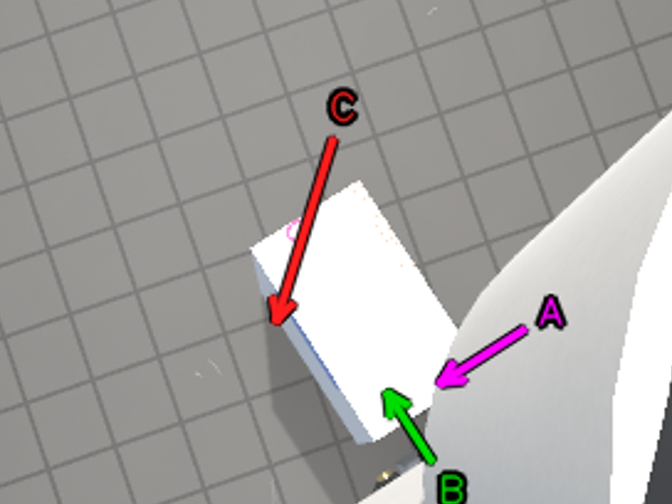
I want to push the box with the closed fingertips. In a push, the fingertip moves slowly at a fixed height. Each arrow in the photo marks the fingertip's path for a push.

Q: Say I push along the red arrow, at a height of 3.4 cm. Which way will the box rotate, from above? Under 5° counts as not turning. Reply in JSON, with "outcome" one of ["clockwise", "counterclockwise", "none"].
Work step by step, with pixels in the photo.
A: The push goes from [332, 140] to [276, 320].
In the photo, it goes mostly down.
The center of mass is at [358, 328]. Projected to the push's height, it's at [360, 324].
The push's line passes left of the center of mass.
Pushing down, left of the center of mass, turns it counterclockwise.
Answer: {"outcome": "counterclockwise"}
